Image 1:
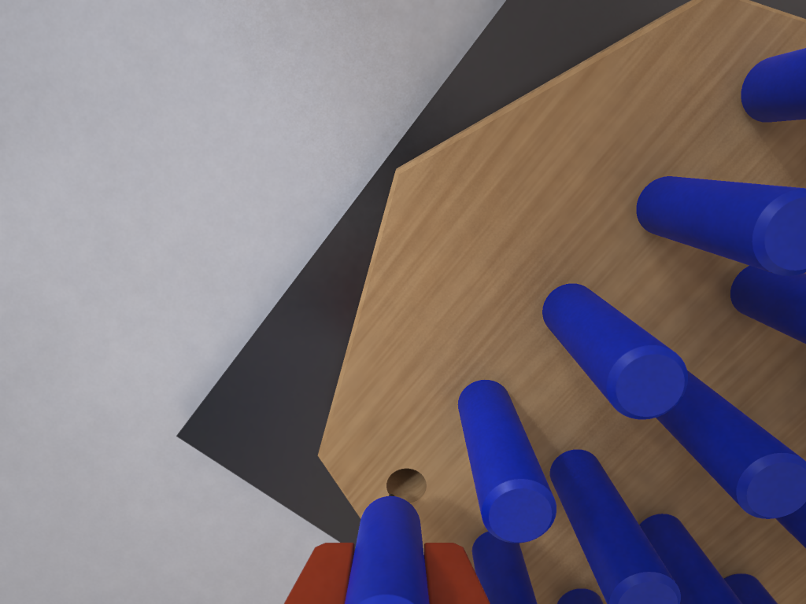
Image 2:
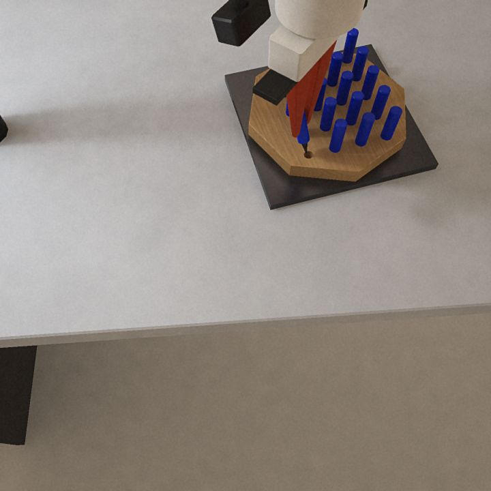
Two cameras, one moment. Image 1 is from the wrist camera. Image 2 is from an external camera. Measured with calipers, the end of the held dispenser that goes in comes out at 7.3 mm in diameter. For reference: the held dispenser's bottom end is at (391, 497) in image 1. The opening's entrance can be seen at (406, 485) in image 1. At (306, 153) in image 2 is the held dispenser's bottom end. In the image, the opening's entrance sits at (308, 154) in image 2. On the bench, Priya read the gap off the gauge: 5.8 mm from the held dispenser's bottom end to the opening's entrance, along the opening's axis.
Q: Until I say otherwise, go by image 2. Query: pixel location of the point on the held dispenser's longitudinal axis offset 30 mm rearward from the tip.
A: (301, 129)
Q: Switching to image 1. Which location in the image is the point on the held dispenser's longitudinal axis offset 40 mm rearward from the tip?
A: (388, 584)
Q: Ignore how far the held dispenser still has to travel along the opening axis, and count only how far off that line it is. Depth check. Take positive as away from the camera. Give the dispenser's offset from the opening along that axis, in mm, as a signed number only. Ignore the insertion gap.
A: -1.1
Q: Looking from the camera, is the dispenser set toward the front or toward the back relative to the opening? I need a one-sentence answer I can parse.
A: It is set toward the front.
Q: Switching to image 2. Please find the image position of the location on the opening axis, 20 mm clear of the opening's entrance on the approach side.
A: (310, 142)
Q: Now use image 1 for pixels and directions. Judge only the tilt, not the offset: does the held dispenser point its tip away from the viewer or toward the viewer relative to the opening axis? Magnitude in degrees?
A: away, 18°
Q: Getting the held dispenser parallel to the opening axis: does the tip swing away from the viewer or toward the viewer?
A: toward
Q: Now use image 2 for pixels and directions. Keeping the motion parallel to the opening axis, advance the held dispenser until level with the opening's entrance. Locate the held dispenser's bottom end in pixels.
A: (305, 156)
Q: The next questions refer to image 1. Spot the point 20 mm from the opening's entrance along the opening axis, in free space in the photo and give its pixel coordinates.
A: (407, 545)
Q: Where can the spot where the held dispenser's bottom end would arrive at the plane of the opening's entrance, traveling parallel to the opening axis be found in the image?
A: (392, 481)
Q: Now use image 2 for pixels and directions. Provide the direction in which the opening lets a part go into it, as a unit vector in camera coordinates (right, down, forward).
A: [0.00, 0.44, 0.90]
